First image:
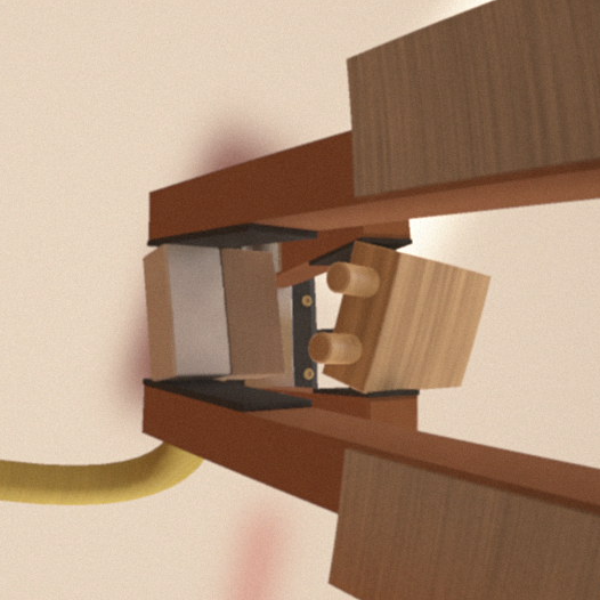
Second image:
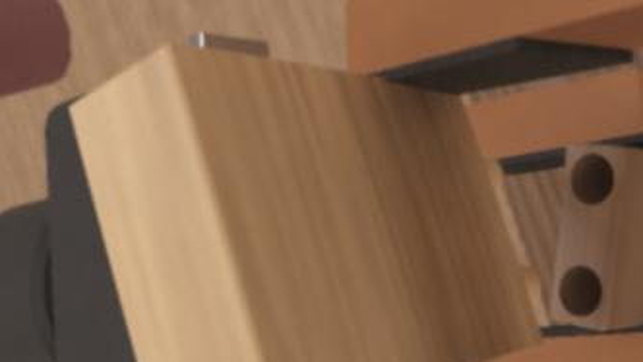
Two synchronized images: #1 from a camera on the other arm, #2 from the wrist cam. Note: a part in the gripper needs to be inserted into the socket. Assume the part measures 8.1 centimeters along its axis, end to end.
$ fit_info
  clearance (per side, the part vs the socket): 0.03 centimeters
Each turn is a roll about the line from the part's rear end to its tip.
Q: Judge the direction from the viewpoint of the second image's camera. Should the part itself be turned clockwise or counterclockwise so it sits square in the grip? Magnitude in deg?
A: 20 deg clockwise
